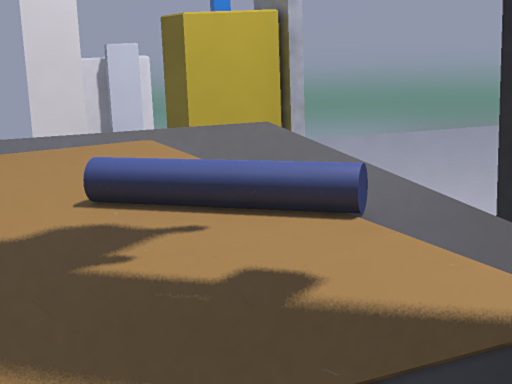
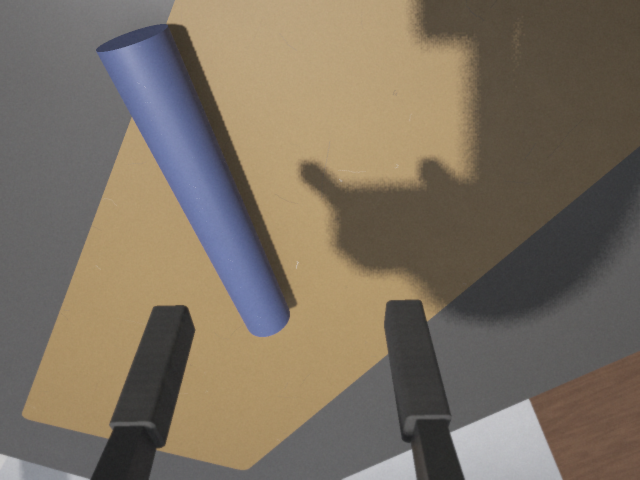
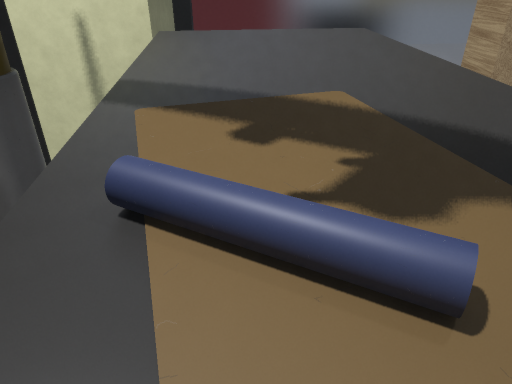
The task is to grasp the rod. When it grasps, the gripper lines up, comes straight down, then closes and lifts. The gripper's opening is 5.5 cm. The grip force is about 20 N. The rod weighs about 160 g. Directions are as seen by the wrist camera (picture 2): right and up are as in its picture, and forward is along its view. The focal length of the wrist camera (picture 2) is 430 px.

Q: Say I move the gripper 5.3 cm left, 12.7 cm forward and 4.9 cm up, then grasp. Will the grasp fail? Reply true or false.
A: false

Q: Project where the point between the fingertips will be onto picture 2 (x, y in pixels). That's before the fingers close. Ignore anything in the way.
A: (213, 193)

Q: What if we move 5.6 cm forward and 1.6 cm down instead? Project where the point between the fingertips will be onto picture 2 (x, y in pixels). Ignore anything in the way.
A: (298, 331)

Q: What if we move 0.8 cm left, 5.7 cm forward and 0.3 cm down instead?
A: (279, 298)
